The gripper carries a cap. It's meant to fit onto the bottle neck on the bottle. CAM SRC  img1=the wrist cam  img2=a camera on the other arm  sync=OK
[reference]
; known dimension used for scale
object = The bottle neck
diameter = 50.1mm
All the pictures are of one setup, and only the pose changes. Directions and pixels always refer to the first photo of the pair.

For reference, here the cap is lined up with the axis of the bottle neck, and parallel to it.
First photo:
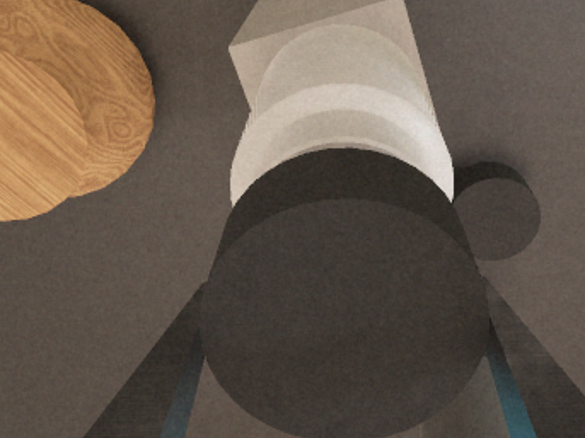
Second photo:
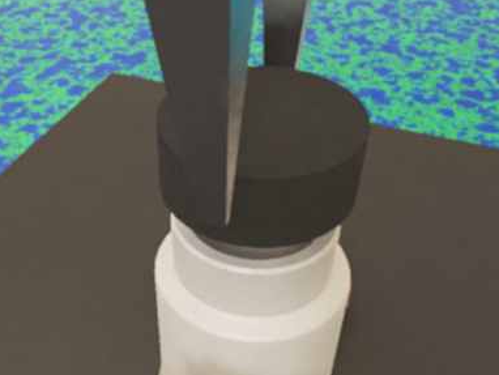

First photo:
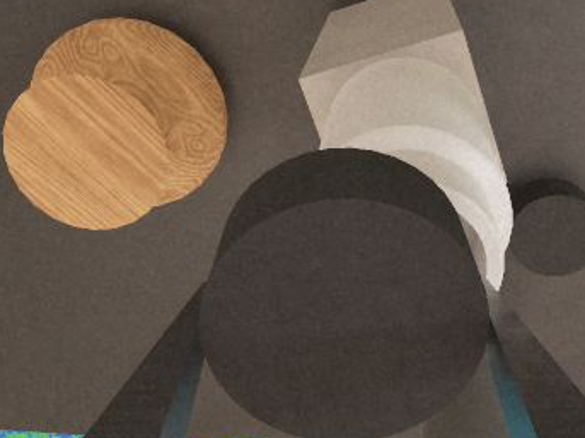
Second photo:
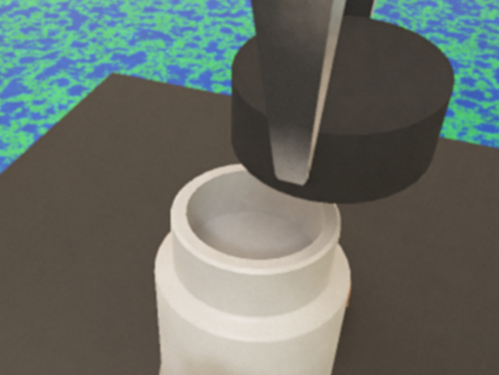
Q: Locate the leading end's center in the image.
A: (343, 260)

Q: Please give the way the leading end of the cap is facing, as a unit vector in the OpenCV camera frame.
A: [-0.02, -0.29, 0.96]

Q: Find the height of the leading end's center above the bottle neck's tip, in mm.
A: 21 mm

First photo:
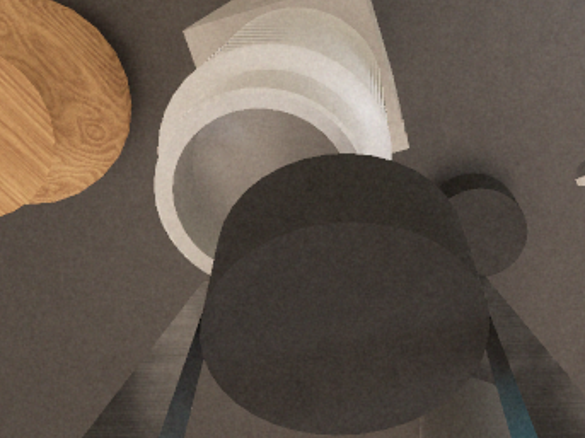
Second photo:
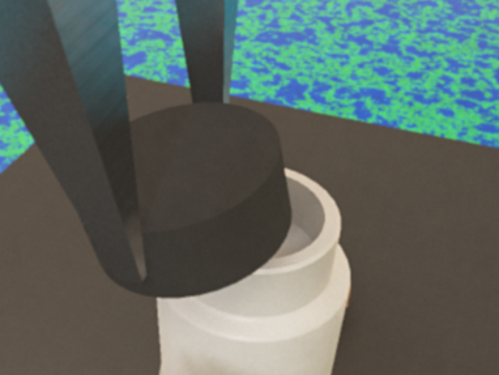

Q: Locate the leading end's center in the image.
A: (342, 258)

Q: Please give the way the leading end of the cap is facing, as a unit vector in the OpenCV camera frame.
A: [-0.05, -0.41, 0.91]

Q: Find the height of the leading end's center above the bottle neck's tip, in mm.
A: 6 mm

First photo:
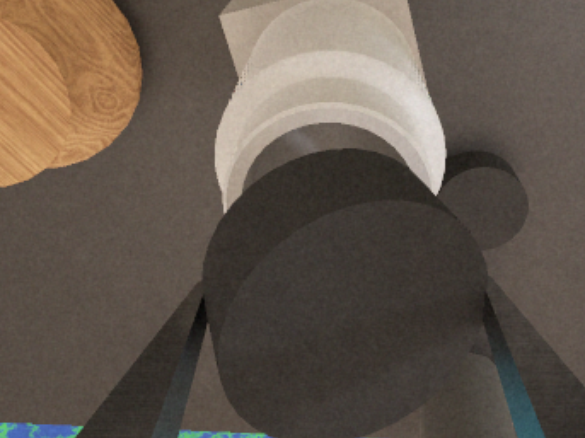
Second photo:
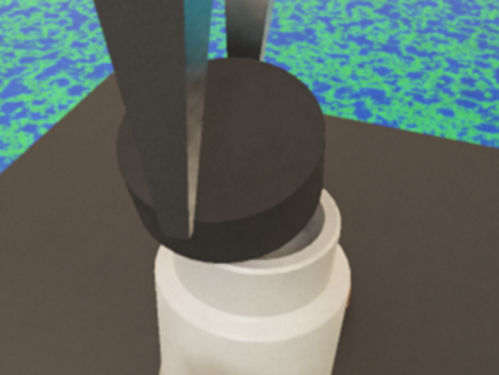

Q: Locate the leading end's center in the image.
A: (327, 260)

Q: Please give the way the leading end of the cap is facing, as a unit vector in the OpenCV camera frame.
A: [-0.34, -0.31, 0.89]

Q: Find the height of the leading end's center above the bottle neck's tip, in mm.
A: 9 mm
